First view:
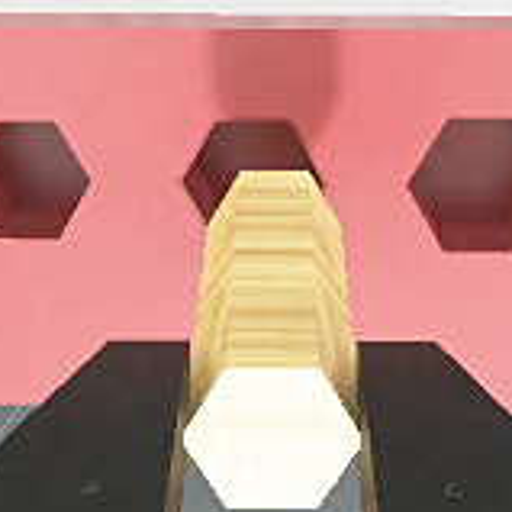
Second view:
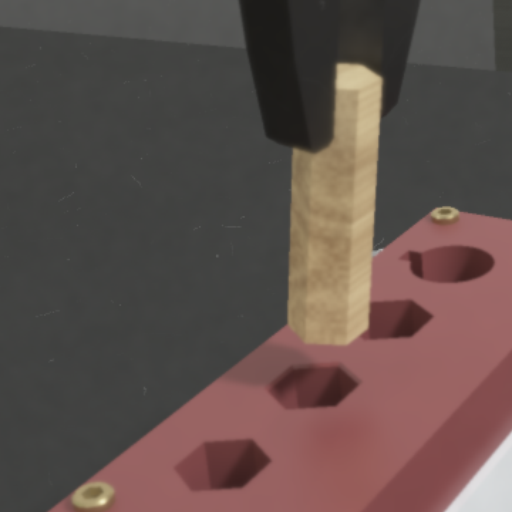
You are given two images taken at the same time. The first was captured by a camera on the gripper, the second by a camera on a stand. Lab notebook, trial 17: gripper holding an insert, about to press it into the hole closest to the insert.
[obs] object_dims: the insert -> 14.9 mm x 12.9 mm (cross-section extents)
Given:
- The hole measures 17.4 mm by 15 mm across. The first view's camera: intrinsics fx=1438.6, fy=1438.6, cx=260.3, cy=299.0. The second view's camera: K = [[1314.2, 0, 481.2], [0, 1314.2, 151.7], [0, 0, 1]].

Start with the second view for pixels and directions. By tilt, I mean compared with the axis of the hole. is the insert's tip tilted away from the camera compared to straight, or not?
yes
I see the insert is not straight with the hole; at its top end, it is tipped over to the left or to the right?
It is tipped to the right.
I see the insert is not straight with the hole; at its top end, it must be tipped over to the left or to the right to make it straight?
It must be tipped to the left.
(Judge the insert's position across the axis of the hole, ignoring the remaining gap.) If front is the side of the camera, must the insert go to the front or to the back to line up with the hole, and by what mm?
To the front, 1.1 mm.
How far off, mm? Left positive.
-3.8 mm
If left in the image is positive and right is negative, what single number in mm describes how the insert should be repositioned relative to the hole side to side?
+3.8 mm
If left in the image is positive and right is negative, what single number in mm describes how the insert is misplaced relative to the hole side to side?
-3.8 mm
